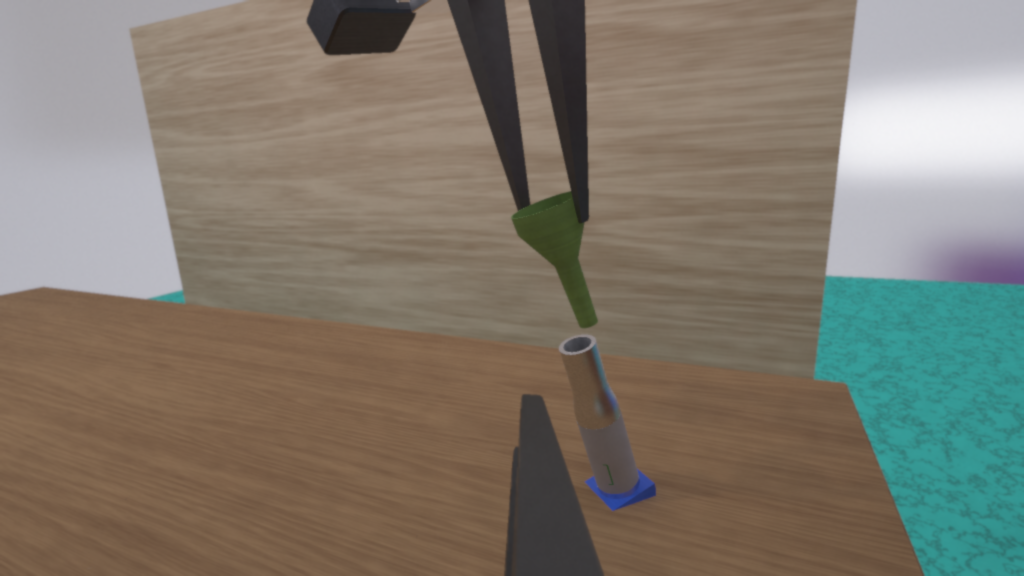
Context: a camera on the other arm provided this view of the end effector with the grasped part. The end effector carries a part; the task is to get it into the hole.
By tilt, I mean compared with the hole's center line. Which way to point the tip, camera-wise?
Away from the camera.
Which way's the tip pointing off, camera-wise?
Toward the camera.
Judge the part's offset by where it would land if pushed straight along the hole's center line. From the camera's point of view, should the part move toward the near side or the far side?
Toward the far side.
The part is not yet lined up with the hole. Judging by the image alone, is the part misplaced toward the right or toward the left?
Toward the right
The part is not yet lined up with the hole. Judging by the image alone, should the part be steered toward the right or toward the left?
Toward the left
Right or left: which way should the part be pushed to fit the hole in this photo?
It should be pushed to the left.
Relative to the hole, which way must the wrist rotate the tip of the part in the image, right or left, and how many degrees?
Left, 4 degrees
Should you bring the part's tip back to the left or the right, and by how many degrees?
The left, 4°
